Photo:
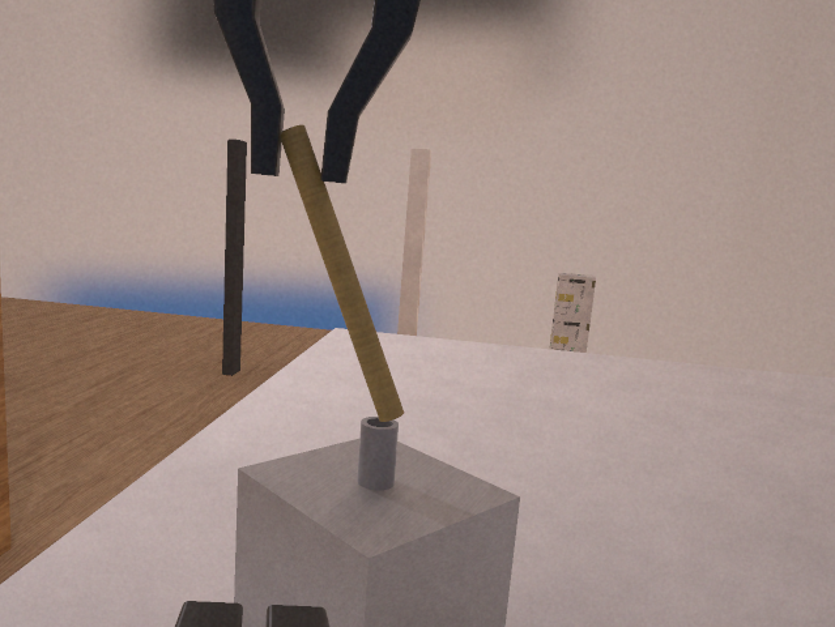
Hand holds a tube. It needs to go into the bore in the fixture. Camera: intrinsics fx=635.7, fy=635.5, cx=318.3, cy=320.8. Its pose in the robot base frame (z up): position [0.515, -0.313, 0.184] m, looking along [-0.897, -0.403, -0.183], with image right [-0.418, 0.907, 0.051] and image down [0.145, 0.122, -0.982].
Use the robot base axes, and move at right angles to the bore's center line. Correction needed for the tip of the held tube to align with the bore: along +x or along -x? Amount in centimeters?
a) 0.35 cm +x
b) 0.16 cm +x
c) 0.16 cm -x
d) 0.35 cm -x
d

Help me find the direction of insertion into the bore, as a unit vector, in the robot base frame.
[0.00, 0.00, -1.00]

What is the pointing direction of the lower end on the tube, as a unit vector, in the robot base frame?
[-0.10, 0.37, -0.92]

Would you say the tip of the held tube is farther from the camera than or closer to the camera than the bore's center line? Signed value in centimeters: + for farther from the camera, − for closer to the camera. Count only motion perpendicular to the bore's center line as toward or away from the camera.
-0.50

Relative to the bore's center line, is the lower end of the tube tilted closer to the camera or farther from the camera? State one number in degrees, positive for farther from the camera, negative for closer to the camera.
-1

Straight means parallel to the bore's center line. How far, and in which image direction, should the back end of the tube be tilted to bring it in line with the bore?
23° to the right

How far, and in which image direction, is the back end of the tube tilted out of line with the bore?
23° to the left
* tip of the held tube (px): [391, 416]
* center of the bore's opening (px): [379, 422]
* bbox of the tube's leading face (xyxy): [379, 410, 404, 421]
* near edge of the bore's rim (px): [379, 427]
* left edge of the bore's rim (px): [366, 421]
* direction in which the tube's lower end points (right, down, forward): [0.33, 0.94, 0.11]
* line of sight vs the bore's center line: 71 degrees
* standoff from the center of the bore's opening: 0.47 cm
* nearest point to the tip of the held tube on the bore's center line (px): [380, 411]
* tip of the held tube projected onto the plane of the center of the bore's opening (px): [390, 428]
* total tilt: 23 degrees
